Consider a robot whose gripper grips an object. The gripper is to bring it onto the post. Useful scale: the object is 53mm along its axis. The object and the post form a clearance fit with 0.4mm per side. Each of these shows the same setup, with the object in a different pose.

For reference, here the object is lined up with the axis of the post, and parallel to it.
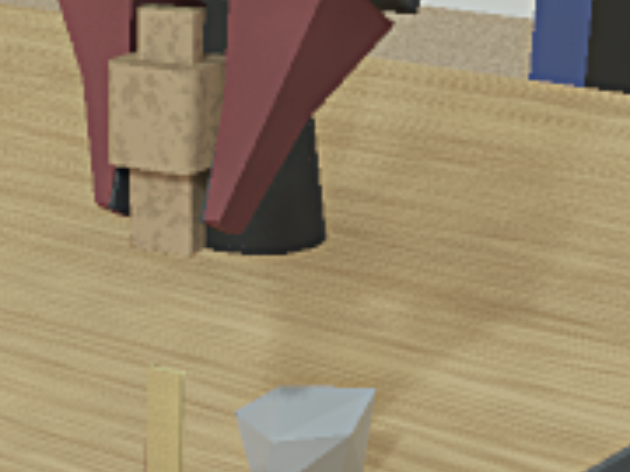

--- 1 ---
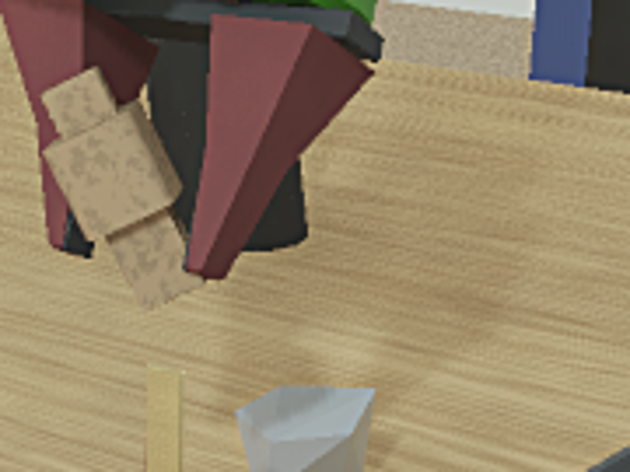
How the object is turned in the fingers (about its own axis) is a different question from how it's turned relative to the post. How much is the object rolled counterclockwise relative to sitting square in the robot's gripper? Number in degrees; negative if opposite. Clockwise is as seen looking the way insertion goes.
23
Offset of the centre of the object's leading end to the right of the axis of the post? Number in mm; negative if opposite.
2.1
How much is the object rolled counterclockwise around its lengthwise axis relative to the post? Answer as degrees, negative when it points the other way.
21
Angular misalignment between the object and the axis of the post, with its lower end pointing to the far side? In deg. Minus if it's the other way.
-7
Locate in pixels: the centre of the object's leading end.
[176, 294]
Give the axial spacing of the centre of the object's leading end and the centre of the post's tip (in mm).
18.0

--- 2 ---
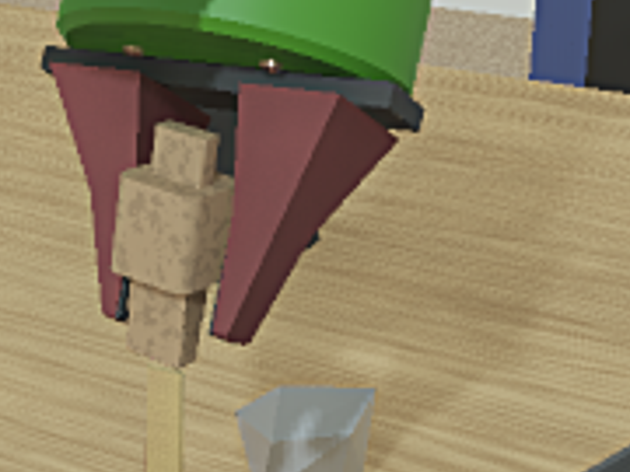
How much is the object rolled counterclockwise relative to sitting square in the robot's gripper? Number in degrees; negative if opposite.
-7
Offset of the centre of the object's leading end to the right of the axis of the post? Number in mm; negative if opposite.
-1.2
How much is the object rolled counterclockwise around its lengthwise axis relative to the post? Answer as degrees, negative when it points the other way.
-7
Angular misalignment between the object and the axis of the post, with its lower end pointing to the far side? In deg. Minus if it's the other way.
3
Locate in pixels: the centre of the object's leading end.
[160, 355]
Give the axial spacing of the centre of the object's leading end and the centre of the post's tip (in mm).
2.8

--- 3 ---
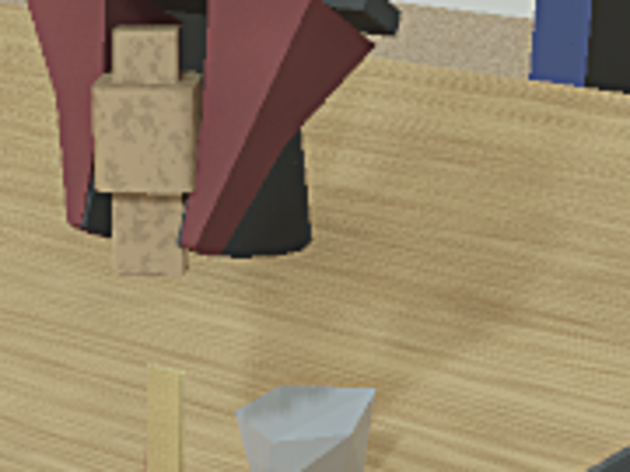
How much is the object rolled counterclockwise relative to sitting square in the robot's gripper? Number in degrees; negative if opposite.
21
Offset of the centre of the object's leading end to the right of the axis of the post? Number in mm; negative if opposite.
-3.5
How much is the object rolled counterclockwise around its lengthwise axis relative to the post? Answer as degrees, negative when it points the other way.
21
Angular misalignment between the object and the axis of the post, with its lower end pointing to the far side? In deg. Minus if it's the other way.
-1
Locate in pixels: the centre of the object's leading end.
[151, 271]
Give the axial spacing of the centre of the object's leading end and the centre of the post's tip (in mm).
25.1

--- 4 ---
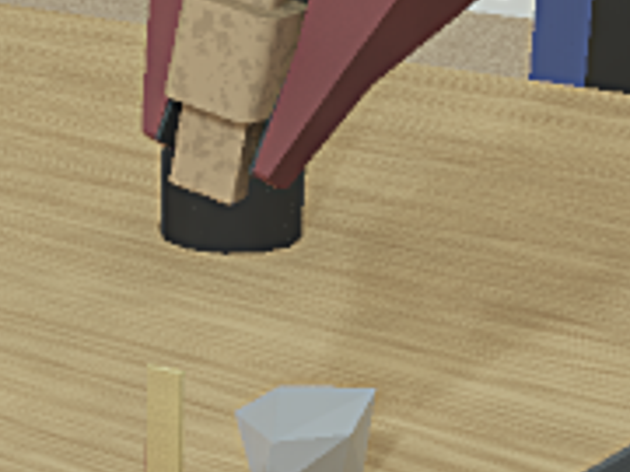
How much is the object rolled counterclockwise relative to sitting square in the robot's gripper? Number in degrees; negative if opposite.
0
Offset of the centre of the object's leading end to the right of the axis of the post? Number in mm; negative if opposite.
8.4
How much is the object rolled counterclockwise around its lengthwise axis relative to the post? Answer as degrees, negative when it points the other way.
0
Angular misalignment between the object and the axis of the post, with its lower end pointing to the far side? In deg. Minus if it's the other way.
5
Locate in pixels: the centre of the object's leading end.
[207, 190]
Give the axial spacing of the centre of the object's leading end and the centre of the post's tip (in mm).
44.7

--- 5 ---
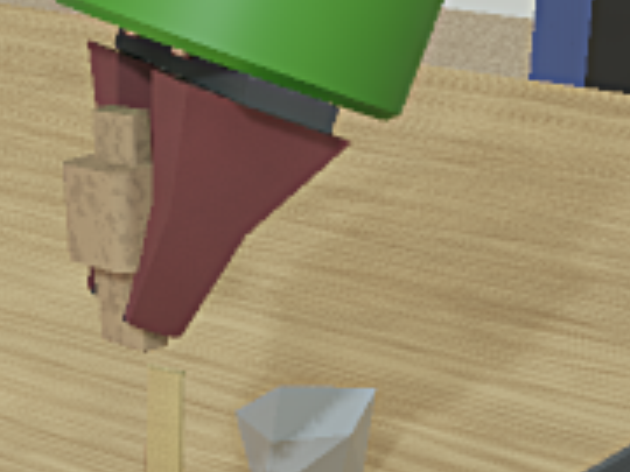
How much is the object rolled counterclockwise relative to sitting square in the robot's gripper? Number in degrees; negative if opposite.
23
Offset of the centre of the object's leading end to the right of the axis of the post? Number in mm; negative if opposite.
-7.1
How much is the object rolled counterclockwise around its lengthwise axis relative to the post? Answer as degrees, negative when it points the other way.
-20
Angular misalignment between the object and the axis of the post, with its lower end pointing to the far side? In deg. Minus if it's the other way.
-1
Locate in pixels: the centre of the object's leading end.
[135, 342]
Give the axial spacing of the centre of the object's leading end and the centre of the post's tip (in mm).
6.4

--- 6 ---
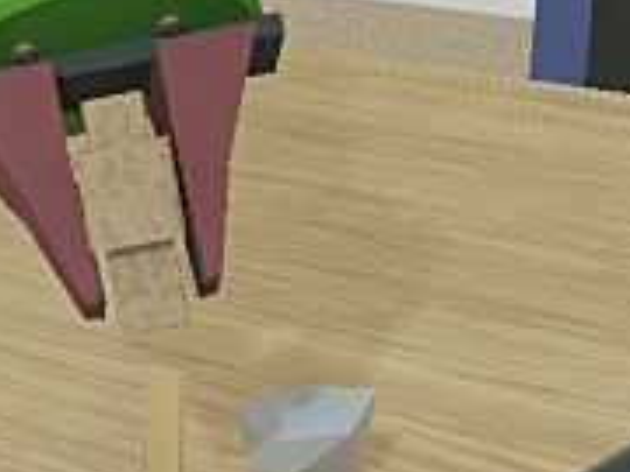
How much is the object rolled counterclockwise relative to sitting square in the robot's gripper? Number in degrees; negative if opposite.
-9
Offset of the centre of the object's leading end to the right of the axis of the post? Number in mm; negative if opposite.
-2.3
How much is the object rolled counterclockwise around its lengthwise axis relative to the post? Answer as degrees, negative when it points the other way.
30
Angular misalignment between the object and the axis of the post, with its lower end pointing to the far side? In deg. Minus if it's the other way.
-12
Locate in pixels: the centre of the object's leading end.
[156, 328]
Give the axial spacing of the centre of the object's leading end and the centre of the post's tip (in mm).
8.9

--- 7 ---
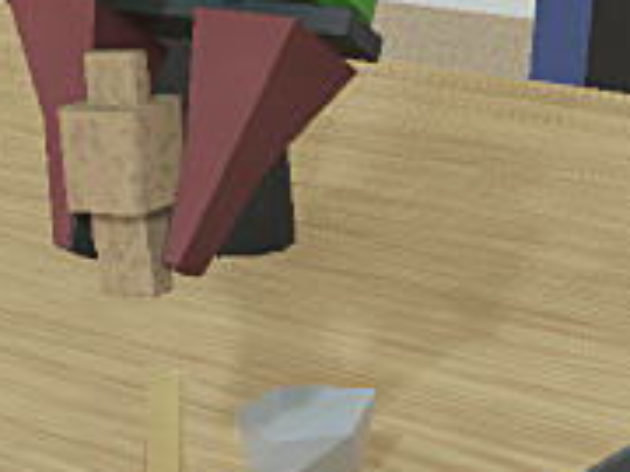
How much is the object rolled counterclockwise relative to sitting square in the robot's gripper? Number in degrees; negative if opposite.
-9
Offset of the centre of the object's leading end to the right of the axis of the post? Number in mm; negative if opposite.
-6.7
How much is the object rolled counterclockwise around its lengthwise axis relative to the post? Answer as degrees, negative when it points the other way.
-9
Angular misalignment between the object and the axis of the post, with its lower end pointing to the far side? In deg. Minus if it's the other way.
-3
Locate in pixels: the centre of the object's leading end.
[137, 291]
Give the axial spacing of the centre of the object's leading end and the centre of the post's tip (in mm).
19.4
